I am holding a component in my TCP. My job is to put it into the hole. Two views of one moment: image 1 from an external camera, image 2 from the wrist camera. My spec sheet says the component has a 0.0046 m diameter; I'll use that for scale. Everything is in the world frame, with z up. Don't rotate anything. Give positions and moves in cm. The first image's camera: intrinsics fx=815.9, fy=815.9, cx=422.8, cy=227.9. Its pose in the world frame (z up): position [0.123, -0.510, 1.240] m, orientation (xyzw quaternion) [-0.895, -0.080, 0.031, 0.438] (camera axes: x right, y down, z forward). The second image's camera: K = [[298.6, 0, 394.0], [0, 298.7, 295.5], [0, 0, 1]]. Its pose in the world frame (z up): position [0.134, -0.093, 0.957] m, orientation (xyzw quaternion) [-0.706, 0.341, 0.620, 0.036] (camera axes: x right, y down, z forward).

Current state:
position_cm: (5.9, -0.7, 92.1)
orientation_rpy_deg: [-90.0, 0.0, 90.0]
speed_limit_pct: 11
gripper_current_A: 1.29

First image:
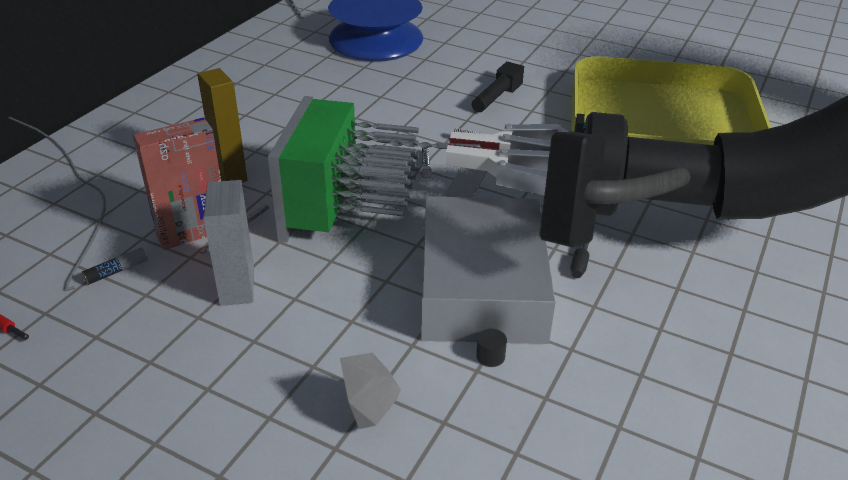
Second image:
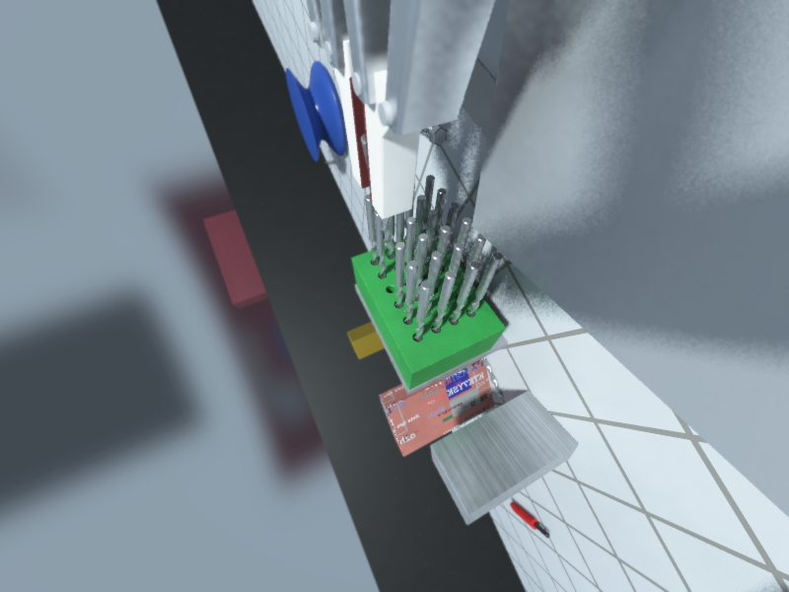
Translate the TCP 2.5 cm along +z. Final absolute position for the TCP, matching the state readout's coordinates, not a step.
(5.9, -0.7, 94.6)
